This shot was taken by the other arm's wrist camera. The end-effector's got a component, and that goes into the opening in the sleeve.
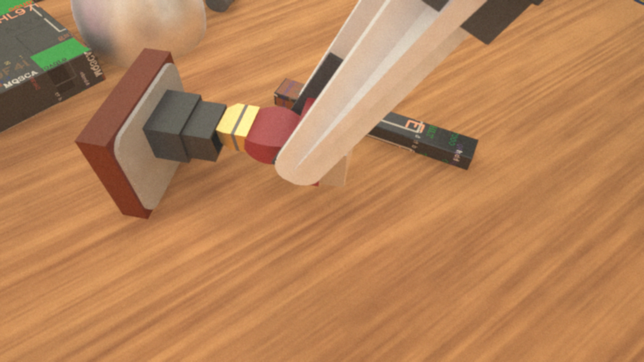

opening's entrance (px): (221, 133)
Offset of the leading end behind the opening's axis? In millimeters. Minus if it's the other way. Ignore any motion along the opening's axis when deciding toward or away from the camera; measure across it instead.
-4
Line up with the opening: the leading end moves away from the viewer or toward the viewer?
away
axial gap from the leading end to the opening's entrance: 2 mm
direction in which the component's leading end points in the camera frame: [-0.98, -0.18, 0.12]
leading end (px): (223, 126)
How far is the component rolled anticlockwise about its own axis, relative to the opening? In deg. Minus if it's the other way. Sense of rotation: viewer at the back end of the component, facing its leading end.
-1.6
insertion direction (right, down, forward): [-0.98, -0.17, 0.11]
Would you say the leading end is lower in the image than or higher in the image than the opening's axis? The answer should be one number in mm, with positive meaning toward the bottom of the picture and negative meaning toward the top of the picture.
-3
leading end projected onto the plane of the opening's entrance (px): (219, 125)
